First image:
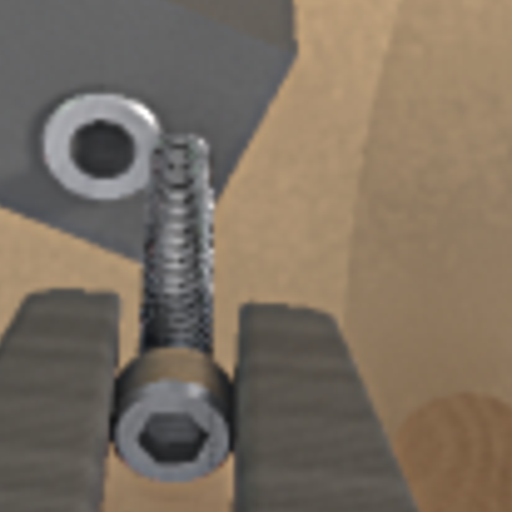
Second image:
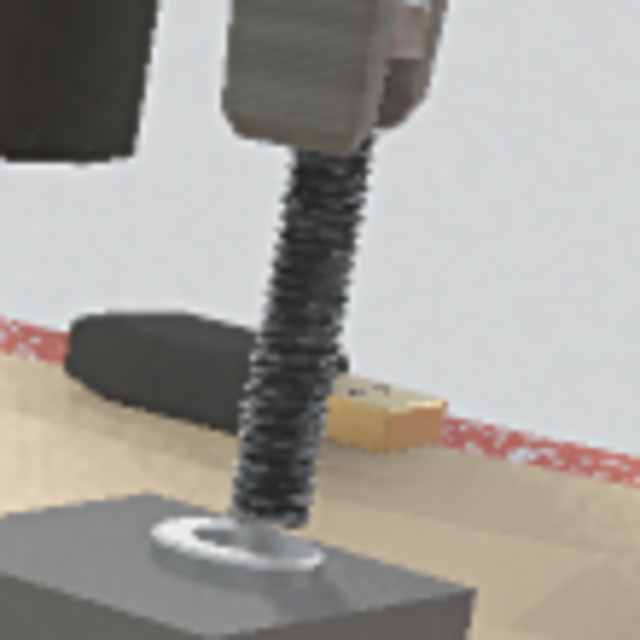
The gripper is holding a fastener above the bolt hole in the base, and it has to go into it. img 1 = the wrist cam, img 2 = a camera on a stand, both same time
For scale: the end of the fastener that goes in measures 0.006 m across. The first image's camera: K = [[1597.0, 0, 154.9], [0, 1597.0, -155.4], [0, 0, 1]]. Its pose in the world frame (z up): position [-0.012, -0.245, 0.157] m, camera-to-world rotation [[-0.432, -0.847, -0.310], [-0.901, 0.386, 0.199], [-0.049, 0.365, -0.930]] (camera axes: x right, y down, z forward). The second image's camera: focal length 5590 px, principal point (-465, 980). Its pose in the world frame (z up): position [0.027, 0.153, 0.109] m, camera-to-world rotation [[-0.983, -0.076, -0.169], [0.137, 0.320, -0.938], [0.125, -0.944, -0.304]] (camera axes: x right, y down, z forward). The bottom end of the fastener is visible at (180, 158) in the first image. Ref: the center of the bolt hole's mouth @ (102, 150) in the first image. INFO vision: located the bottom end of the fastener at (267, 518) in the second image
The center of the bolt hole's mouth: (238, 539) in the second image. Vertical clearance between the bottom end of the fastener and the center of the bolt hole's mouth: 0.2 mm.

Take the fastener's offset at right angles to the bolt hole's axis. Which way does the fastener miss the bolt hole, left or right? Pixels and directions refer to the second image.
right

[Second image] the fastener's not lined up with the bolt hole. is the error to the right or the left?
to the right

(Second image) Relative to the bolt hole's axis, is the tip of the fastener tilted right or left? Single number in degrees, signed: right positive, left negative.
0

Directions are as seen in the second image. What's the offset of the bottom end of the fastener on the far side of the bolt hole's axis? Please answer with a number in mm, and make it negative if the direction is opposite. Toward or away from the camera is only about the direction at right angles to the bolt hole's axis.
7

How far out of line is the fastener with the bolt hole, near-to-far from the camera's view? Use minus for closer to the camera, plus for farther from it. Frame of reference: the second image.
+7 mm
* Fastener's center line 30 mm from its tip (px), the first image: (174, 377)
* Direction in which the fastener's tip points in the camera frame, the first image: [0.03, -0.37, 0.93]
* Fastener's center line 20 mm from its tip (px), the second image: (318, 228)
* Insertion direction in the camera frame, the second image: [-0.13, 0.94, 0.30]
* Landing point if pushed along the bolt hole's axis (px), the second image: (266, 521)
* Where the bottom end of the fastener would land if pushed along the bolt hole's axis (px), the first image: (181, 157)
